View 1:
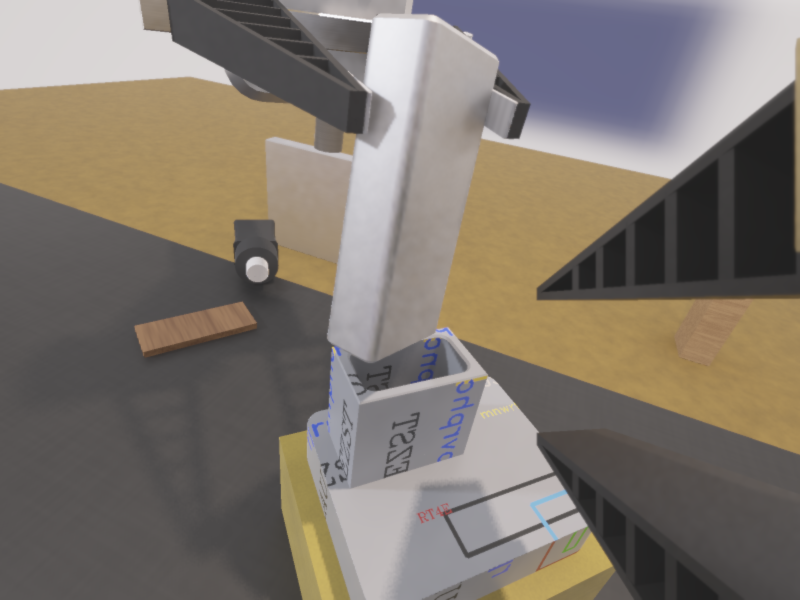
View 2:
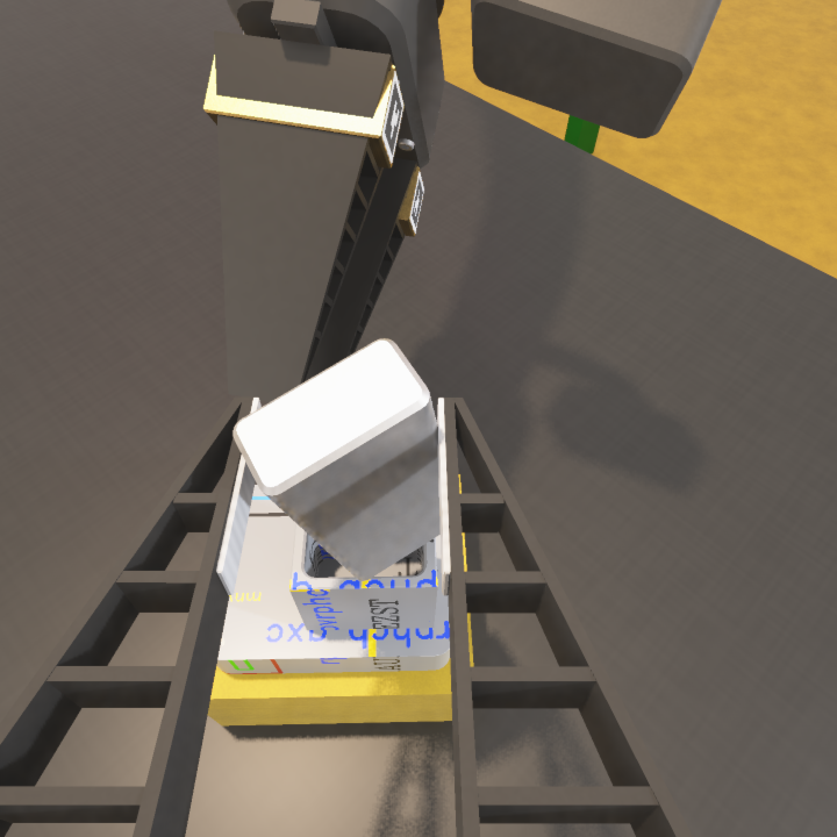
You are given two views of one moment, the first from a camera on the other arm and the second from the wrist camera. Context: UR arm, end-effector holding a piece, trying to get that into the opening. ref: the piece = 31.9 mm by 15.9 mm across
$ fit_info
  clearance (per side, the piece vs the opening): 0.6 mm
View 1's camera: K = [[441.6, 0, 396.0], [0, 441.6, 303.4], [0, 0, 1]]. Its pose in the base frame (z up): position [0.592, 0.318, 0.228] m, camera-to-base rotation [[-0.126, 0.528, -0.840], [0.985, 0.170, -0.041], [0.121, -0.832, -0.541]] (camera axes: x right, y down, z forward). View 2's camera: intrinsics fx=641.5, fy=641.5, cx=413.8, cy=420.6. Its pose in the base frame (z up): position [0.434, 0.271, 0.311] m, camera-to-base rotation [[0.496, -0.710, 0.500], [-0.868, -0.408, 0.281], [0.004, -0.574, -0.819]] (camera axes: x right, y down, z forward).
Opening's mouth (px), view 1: (409, 360)
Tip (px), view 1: (384, 337)
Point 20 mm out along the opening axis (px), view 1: (419, 303)
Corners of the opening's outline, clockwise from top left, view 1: (346, 351), (444, 334), (472, 368), (367, 391)
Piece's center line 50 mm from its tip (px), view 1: (421, 145)
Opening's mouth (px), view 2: (364, 546)
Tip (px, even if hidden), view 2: (397, 528)
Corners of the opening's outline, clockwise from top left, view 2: (307, 519), (422, 517), (424, 574), (302, 576)
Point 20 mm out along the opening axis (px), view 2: (359, 513)
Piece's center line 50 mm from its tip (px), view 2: (357, 459)
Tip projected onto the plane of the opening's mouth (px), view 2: (398, 544)
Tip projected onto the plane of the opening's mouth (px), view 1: (380, 366)
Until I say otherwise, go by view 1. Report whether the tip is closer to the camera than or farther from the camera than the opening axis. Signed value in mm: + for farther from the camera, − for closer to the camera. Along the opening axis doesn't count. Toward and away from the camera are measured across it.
-5.0
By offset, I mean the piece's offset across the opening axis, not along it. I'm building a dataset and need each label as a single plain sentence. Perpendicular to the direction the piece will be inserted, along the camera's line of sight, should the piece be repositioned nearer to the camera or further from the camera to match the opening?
It should be repositioned further from the camera.
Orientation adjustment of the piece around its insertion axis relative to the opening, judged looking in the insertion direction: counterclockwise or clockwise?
clockwise
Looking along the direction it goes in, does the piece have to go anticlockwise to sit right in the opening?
No
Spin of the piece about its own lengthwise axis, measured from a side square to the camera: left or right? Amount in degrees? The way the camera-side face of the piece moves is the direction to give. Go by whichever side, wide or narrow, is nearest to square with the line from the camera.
Left, 32 degrees
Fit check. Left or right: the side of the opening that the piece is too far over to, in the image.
Left
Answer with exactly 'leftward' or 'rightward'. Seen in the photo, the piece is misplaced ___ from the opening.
leftward
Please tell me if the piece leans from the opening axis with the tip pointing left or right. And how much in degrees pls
Left, 2 degrees
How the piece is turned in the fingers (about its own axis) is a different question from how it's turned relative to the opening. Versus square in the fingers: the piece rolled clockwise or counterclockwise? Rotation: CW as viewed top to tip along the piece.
Counterclockwise
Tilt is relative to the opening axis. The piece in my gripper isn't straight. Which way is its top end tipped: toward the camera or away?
Away from the camera.
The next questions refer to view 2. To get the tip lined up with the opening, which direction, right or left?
Left
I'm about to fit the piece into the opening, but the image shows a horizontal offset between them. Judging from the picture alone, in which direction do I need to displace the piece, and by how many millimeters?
Left, 9.5 mm.
